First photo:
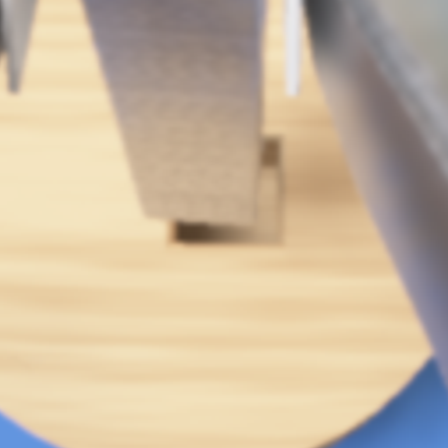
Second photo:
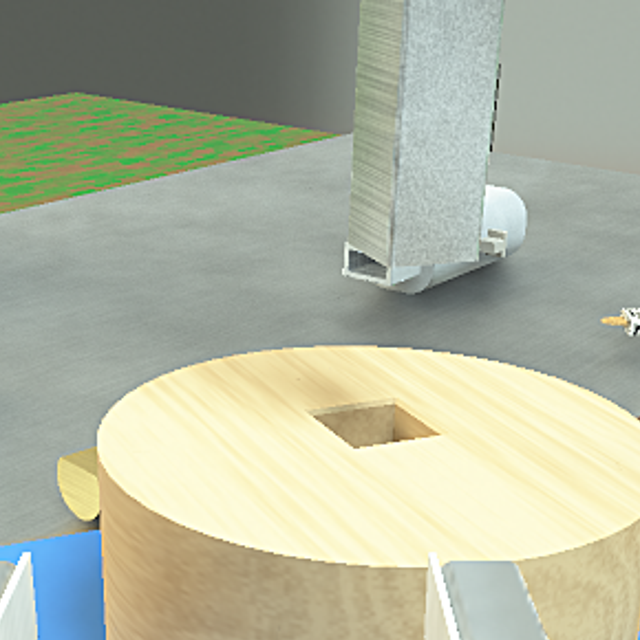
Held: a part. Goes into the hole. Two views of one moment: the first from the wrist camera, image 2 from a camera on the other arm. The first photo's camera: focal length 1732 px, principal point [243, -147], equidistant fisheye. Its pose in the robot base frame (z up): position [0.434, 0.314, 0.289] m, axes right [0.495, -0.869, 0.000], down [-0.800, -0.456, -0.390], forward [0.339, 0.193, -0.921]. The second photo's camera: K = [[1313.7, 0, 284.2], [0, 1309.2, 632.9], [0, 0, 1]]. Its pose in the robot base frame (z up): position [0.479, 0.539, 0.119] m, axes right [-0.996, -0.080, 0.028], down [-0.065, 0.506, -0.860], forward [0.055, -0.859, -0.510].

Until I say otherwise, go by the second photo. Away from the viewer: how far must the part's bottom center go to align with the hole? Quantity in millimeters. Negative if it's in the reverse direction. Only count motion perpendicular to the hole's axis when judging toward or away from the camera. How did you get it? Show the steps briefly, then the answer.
Bottom at [412, 251], hole at [376, 421]
Gap along the axis ≈ 27.6 mm
Pushed straight in, it lands at [398, 425]
Its miss has a component of 2.6 px toward the viewer
Scale that way ≈ 2.31 px/mm
Offset = 2.6 / 2.31 = 1.1 mm
Answer: 1.1
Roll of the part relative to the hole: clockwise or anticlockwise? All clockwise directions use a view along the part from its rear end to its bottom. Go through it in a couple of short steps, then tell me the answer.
Across its bottom, its midline runs from [365, 254] to [457, 247]
Matched to the hole, that would run from [367, 255] to [455, 246]
So it's rolled about 4° clockwise
Answer: Clockwise
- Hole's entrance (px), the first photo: [226, 190]
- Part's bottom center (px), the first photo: [202, 165]
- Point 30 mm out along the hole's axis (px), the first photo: [223, 142]
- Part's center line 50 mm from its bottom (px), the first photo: [191, 58]
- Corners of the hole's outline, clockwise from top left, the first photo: [172, 137], [280, 138], [280, 243], [171, 243]
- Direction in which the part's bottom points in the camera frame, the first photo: [0.00, 0.39, 0.92]
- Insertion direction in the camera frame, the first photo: [0.00, 0.39, 0.92]
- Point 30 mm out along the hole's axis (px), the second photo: [389, 231]
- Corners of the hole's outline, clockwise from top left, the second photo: [310, 411], [395, 399], [444, 432], [356, 446]
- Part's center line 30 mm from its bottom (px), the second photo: [429, 29]
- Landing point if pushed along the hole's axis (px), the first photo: [207, 207]
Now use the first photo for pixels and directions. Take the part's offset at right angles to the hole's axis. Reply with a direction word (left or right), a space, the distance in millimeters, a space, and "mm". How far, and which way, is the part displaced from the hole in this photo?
left 2.8 mm
